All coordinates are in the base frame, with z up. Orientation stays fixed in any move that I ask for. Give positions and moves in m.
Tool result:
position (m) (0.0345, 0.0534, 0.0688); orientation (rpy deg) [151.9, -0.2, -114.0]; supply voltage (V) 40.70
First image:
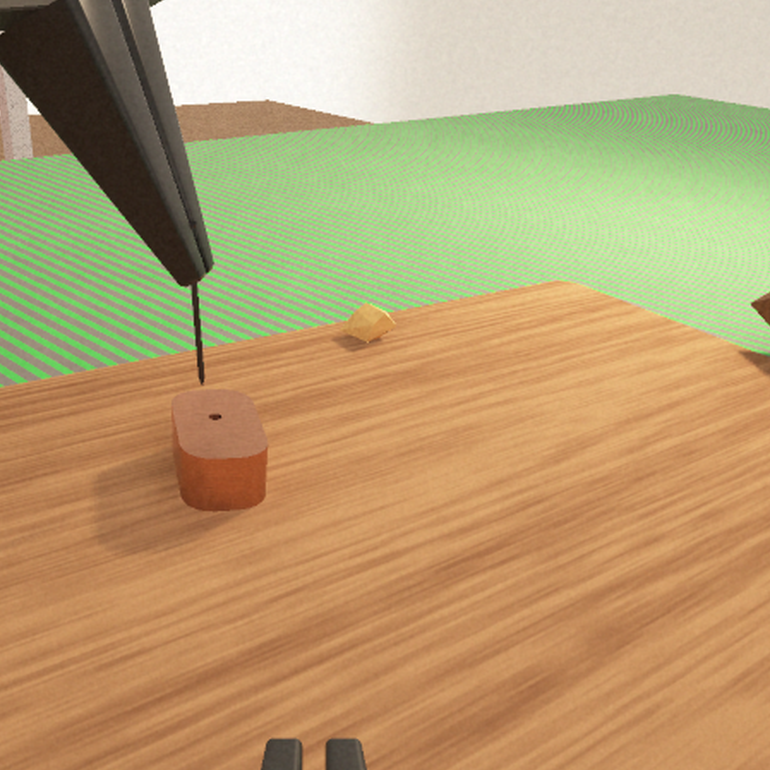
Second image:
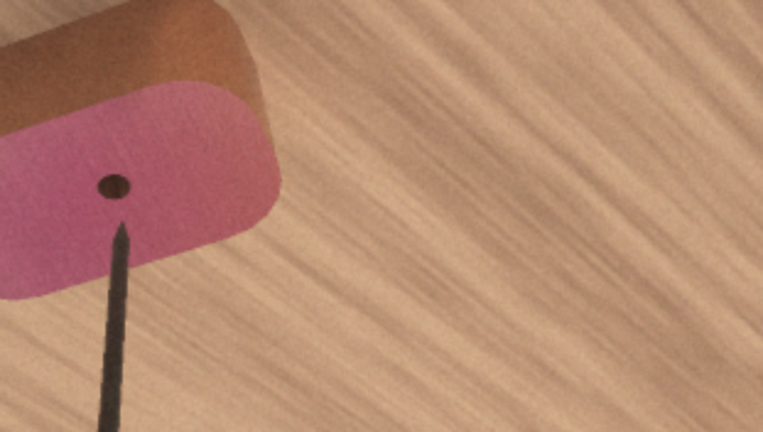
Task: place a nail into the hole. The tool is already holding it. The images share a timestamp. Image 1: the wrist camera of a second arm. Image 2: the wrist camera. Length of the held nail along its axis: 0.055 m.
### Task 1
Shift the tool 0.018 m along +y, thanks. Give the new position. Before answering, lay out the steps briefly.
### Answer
Now at (0.0345, 0.0534, 0.0688)
Move by (0.0000, 0.0180, 0.0000)
x: 0.0345 + 0.0000 = 0.0345
y: 0.0534 + 0.0180 = 0.0714
z: 0.0688 + 0.0000 = 0.0688
So: (0.0345, 0.0714, 0.0688)
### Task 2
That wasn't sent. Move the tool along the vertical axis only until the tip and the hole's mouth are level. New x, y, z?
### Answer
(0.0345, 0.0534, 0.0583)
